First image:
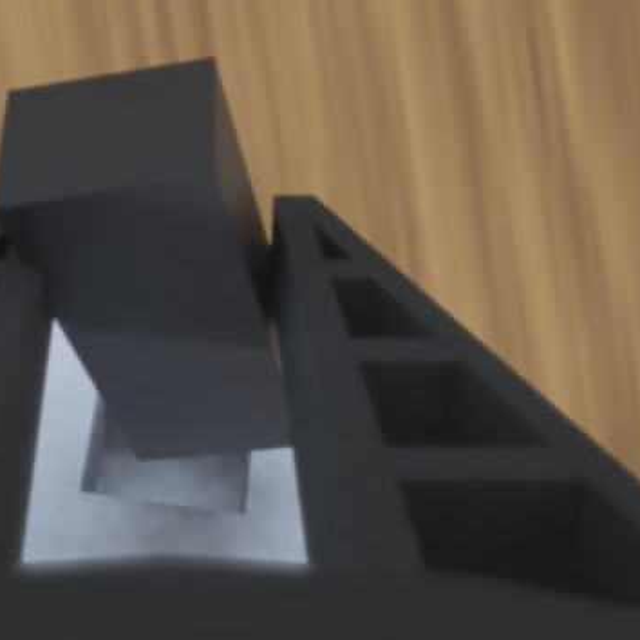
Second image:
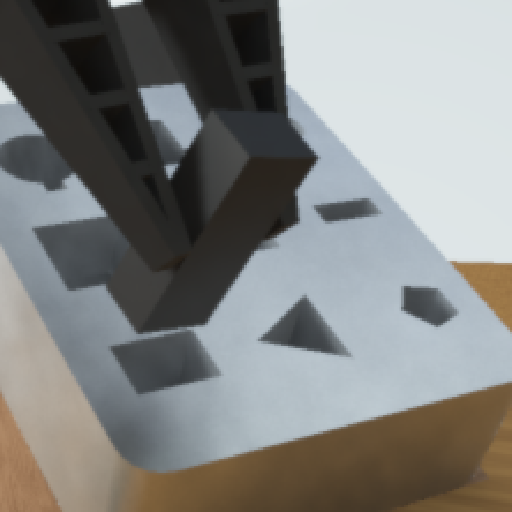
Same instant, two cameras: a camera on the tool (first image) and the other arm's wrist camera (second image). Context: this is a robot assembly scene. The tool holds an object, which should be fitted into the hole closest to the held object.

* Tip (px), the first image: (219, 400)
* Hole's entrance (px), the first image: (170, 442)
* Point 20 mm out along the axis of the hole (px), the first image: (170, 386)
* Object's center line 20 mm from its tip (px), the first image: (180, 308)
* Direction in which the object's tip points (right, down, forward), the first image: [0.24, 0.63, 0.74]
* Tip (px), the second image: (155, 307)
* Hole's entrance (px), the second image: (165, 361)
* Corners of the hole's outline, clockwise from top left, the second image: (108, 346), (191, 329), (223, 375), (138, 395)
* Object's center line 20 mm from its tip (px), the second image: (198, 239)
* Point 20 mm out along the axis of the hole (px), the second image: (181, 293)
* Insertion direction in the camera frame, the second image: [-0.26, 0.67, 0.69]
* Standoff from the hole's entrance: 18 mm
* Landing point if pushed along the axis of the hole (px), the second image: (142, 366)
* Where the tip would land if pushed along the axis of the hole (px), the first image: (214, 448)

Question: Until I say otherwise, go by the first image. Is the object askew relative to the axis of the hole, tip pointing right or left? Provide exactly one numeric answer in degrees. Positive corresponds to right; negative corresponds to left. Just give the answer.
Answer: 14

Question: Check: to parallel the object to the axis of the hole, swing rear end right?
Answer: Yes

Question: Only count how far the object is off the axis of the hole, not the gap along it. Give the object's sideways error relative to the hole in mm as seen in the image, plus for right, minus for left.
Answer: +6 mm

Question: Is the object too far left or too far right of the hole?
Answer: right

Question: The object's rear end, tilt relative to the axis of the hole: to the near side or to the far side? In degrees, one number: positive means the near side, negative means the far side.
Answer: -7

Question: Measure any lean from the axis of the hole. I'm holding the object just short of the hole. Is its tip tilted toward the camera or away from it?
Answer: Toward the camera.

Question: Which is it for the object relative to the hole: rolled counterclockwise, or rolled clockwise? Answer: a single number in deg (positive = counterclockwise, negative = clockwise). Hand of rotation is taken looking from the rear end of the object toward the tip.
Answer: 8

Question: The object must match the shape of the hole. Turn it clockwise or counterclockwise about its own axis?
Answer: Clockwise

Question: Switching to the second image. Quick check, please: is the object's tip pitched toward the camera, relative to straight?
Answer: Yes

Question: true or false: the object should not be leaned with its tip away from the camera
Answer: false
